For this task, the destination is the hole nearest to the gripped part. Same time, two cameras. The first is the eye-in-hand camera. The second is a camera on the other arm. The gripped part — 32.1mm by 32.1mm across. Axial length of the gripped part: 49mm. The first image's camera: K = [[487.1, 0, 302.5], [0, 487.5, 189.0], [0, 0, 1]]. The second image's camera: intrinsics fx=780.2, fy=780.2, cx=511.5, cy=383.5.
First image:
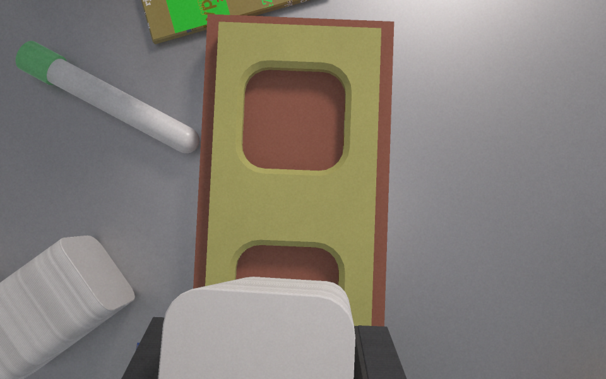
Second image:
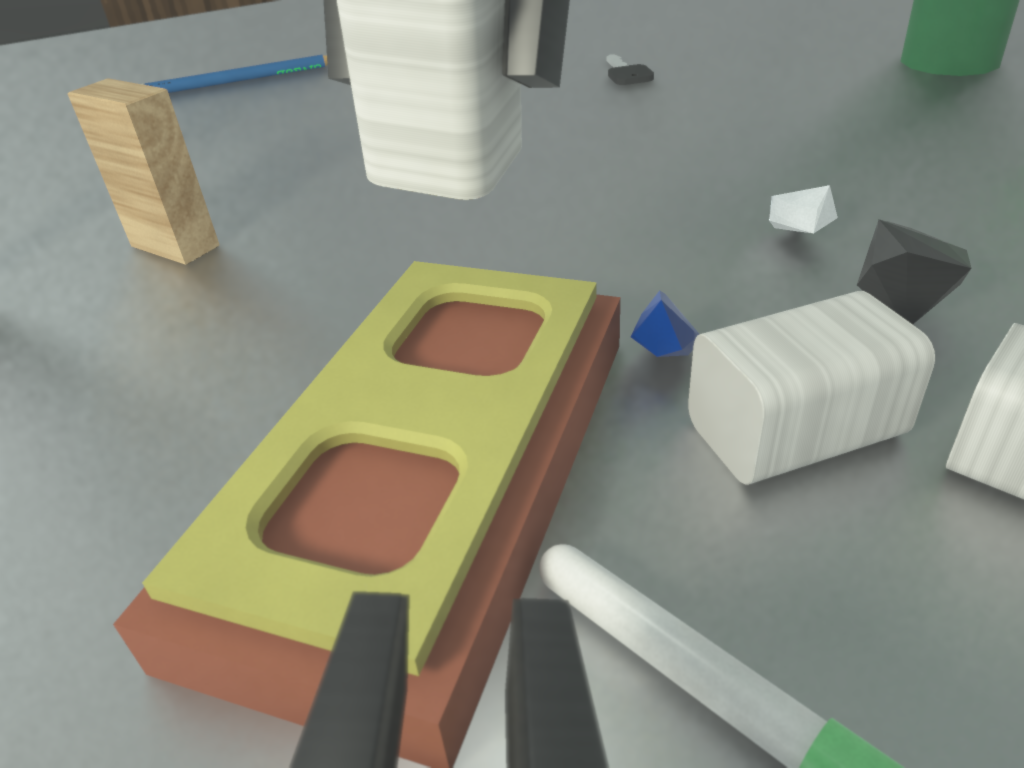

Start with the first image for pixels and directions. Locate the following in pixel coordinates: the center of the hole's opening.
(285,299)

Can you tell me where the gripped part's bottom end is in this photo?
(286,341)

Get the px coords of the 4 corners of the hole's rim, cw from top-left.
(235,244), (340,248), (336,355), (230,350)

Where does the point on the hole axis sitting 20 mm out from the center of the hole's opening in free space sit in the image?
(283,310)

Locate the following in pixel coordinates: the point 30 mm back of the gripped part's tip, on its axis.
(269,367)

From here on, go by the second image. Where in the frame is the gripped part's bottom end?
(446,160)

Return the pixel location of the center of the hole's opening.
(469,325)

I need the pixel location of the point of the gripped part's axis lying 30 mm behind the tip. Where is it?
(434,35)

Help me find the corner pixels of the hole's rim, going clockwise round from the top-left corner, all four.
(434,283), (552,298), (510,375), (379,355)

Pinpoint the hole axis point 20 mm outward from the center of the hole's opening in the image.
(461,263)

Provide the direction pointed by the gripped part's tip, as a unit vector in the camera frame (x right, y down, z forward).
[0.02, 0.71, 0.70]

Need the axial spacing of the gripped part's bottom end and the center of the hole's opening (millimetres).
47.1 mm

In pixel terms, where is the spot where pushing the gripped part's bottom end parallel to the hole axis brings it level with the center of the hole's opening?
(466,319)

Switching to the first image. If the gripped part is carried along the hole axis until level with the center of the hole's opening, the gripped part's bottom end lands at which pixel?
(290,307)

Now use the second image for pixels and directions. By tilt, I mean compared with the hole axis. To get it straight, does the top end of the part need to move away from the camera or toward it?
Away

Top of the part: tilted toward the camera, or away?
Toward

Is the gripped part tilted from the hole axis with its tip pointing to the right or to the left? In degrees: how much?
Left, 2 deg

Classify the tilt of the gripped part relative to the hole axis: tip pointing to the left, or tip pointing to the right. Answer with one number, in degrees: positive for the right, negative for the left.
-2

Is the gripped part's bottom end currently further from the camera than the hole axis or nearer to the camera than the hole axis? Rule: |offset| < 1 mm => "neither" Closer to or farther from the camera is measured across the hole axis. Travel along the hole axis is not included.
Further

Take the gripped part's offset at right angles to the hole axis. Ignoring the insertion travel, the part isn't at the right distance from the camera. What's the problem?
It's too far from the camera.

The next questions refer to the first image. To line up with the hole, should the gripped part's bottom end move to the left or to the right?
Left

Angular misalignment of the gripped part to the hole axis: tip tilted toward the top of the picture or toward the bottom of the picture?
Down

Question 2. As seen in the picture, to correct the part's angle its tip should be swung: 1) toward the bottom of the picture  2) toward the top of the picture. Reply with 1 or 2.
2
